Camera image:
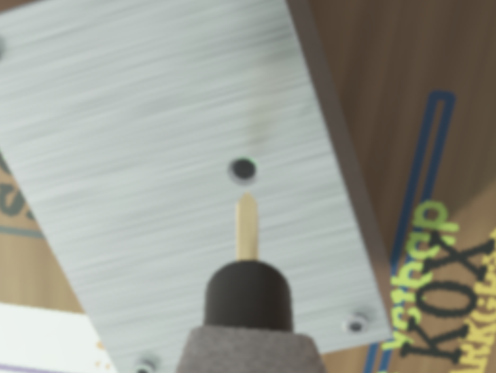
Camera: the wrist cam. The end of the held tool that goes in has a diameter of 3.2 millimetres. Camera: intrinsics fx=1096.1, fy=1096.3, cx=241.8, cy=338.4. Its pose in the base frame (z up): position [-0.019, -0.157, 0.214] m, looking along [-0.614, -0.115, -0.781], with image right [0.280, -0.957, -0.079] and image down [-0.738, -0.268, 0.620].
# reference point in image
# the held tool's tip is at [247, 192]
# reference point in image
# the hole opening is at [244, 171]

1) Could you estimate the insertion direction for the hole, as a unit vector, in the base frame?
[0.00, 0.00, -1.00]
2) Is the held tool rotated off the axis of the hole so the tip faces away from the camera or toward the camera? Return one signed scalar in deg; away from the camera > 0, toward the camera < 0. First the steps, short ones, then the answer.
If it were straight, the held tool would be seen about 31° from end-on
It's seen about 25° from end-on
Its rear end leans 31 - 25 = 6° toward the camera, so its tip points away from the camera
=> 6
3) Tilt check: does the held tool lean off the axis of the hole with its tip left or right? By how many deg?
4 deg left
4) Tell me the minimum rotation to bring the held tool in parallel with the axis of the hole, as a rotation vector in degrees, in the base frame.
[-3, -7, 0]
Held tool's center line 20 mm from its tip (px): [247, 253]
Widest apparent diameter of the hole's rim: 25 px
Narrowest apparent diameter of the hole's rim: 21 px
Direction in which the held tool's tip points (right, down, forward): [0.00, -0.54, 0.84]
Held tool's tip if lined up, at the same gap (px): [241, 190]
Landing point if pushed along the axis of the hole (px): [250, 172]
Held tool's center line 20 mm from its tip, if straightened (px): [236, 265]
